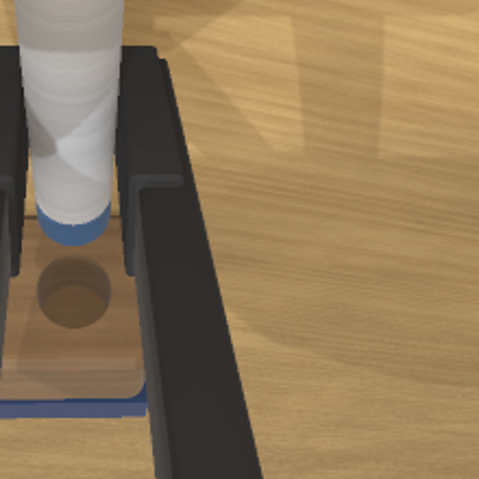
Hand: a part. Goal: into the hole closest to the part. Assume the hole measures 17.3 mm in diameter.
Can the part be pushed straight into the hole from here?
Yes. It's lined up and straight, so slide it straight in.
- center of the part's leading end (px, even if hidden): [73, 213]
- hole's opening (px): [74, 290]
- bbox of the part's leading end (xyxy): [42, 186, 104, 243]
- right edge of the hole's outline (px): [111, 290]
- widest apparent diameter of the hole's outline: 75 px
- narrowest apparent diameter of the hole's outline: 74 px
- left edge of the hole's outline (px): [36, 290]
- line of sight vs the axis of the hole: 20 degrees
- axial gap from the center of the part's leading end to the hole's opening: 41.6 mm
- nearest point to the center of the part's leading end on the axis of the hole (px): [74, 207]
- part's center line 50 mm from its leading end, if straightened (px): [73, 42]
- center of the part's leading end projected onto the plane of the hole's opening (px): [73, 295]
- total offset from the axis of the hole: 1.3 mm
